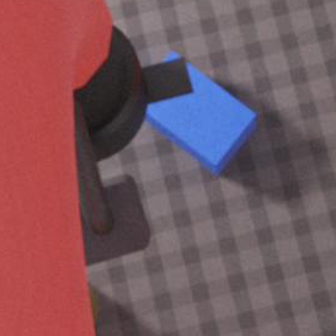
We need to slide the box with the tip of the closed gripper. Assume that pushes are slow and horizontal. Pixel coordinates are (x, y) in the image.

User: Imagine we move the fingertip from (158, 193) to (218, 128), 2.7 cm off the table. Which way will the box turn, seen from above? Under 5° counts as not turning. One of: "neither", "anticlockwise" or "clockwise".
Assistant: anticlockwise
